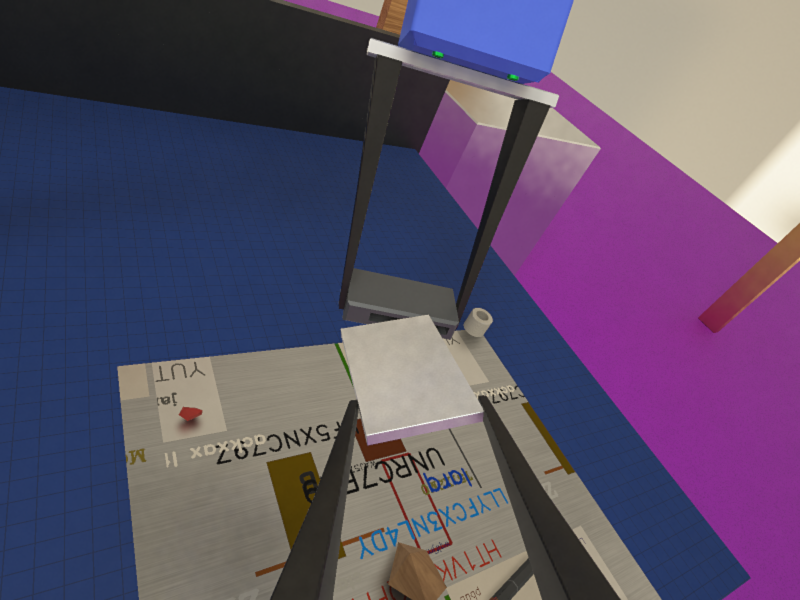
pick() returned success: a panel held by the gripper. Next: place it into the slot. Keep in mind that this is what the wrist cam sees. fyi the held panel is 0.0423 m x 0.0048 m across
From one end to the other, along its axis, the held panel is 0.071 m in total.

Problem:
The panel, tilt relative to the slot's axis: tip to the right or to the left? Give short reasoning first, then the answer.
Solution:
Tip at (385, 325)
50 mm back along its center line: (411, 391)
If it were straight, that would be at (386, 410)
The difference has a component of 26.5 px to the right
At about 2.57 px/mm, that's 26.5 / 2.57 = 10.3 mm
Its back end leans asin(10.3 / 50) = 12° that way, so its tip points to the left
=> left
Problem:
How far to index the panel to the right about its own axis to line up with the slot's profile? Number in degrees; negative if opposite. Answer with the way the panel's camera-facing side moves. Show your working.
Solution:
Across its tip, its midline runs from (341, 333) to (428, 318)
Matched to the slot, that would run from (341, 321) to (426, 329)
So it's rolled about 17° to the left
=> 17
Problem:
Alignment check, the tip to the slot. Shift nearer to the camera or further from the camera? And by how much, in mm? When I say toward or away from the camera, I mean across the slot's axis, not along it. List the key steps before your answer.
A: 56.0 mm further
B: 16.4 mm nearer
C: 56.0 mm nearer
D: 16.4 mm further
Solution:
Tip at (385, 325), slot at (409, 324)
Gap along the axis ≈ 18.6 mm
Pushed straight in, it lands at (385, 300)
Its miss has a component of 24.2 px nearer to the camera
Scale that way ≈ 1.48 px/mm
Offset = 24.2 / 1.48 = 16.4 mm
=> D
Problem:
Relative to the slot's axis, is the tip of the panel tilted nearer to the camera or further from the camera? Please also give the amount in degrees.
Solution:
further, 11 degrees
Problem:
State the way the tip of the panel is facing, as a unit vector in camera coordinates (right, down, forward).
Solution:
[-0.23, -0.46, 0.86]
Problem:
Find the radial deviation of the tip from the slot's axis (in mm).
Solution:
20.2 mm
